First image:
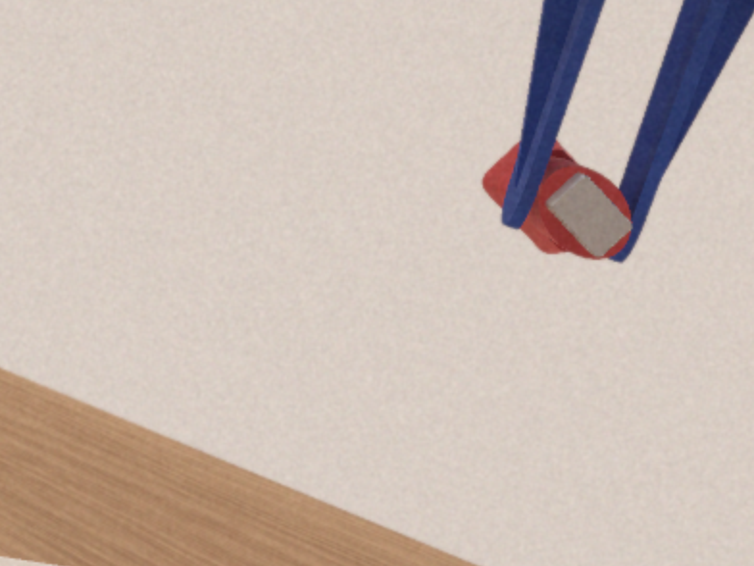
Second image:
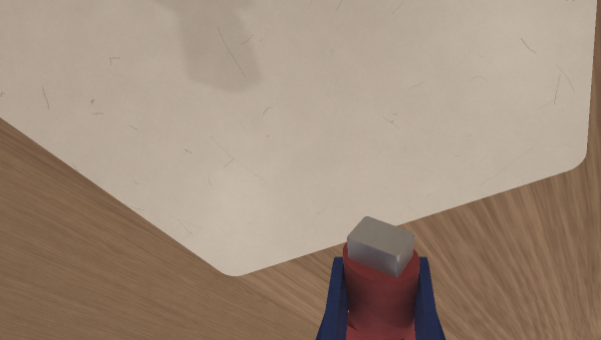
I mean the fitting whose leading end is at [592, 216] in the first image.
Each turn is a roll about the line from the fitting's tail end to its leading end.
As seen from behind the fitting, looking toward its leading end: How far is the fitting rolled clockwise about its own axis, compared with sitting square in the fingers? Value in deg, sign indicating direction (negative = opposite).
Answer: -28
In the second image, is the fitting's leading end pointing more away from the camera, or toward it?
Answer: Toward
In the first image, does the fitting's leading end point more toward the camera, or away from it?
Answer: Toward
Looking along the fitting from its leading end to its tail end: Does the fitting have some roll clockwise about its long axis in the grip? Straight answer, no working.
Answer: Yes
